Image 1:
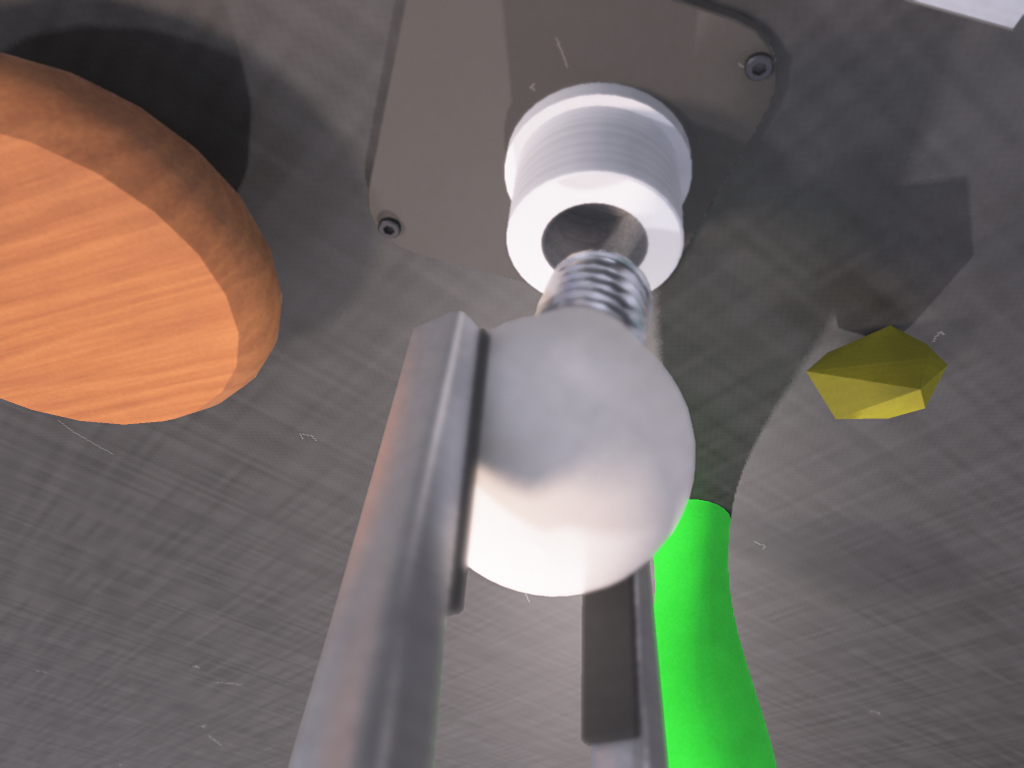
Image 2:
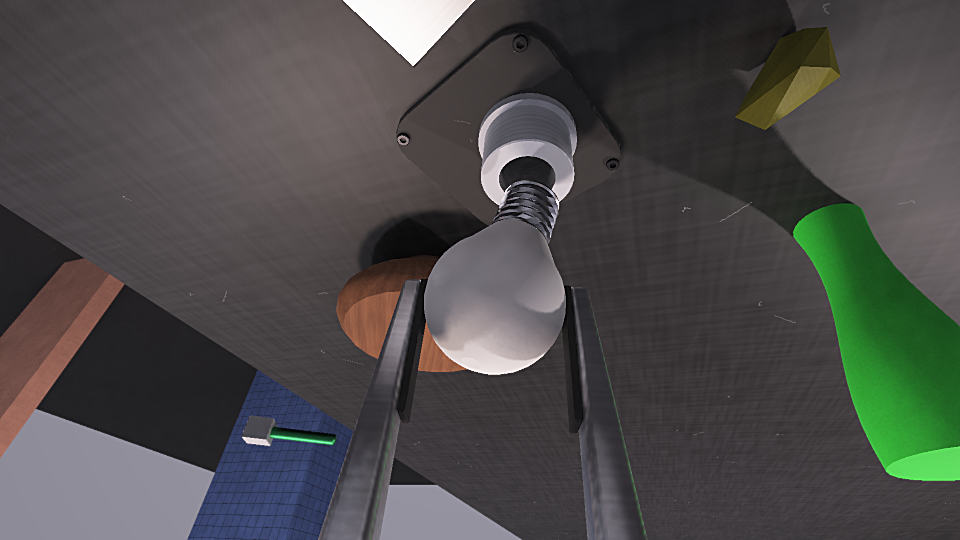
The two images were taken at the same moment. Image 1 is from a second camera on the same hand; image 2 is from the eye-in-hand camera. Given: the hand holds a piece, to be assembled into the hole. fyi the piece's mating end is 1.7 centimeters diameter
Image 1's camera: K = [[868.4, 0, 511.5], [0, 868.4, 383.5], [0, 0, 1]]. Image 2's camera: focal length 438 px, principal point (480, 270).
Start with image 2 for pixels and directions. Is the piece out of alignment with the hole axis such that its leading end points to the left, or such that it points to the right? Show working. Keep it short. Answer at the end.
Leading end at (532, 201)
50 mm back along its center line: (478, 345)
If it were straight, that would be at (533, 354)
The difference has a component of 55.4 px to the left
At about 4.44 px/mm, that's 55.4 / 4.44 = 12.5 mm
Its rear end leans asin(12.5 / 50) = 14° that way, so its leading end points to the right
Answer: right

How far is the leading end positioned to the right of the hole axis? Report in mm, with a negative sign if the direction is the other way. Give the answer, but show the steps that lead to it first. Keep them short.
Leading end at (532, 201), hole at (527, 179)
Gap along the axis ≈ 10.4 mm
Pushed straight in, it lands at (532, 178)
Its miss has a component of 5.0 px to the right
Scale that way ≈ 3.25 px/mm
Offset = 5.0 / 3.25 = 1.5 mm
Answer: +1.5
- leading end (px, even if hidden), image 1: (599, 294)
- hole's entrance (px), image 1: (594, 245)
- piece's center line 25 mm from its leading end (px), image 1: (571, 391)
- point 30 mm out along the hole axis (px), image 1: (588, 386)
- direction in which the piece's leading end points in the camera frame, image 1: [0.23, -0.60, 0.77]
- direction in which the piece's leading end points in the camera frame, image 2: [0.31, -0.75, 0.58]
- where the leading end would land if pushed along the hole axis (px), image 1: (601, 250)

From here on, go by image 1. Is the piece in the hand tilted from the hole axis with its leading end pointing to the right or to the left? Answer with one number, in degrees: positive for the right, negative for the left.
+8

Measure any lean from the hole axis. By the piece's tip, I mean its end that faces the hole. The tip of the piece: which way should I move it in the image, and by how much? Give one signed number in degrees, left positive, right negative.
8°

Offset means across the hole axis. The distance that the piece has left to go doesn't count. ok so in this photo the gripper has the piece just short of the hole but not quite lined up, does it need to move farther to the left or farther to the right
farther to the left

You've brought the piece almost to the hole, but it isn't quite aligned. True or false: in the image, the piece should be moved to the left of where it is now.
True
